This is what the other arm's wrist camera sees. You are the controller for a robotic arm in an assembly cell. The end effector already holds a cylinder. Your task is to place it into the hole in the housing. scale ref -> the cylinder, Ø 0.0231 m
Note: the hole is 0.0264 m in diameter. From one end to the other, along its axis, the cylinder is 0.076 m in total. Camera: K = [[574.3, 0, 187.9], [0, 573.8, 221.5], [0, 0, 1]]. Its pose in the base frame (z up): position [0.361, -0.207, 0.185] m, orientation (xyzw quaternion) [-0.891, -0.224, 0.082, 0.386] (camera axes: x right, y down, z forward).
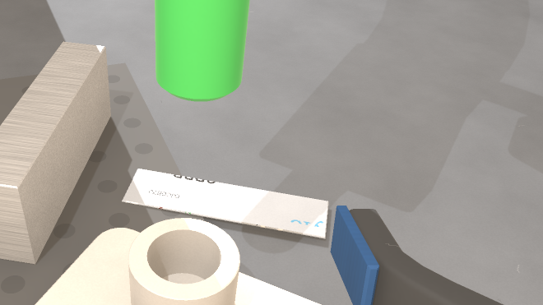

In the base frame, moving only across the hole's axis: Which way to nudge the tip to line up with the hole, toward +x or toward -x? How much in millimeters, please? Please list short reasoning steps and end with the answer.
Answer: Move to the right ≈ -2.4 mm, along [0.90, 0.44, 0.00]
Move further from the camera ≈ 1.0 mm, along [-0.44, 0.90, 0.00]
x: -2.4 × 0.9 + 1.0 × -0.44 = -2.6 mm
Final answer: 2.6 mm -x
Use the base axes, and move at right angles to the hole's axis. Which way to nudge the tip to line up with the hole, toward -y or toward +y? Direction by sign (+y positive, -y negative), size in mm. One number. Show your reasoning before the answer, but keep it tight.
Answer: Move to the right ≈ -2.4 mm, along [0.90, 0.44, 0.00]
Move further from the camera ≈ 1.0 mm, along [-0.44, 0.90, 0.00]
y: -2.4 × 0.44 + 1.0 × 0.9 = -0.2 mm
Final answer: -0.2
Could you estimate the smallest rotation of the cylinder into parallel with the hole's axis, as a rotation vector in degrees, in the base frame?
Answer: [0, 0, 0]
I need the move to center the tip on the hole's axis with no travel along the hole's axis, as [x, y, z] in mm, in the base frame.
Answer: [-2.5, -0.2, 0.0]
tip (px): (198, 82)
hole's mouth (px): (184, 255)
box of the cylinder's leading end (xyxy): [163, 65, 234, 101]
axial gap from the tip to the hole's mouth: 69.6 mm
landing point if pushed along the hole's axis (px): (190, 257)
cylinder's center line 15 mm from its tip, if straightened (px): (200, 29)
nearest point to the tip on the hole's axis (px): (189, 80)
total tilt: 0°
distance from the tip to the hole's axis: 2.5 mm
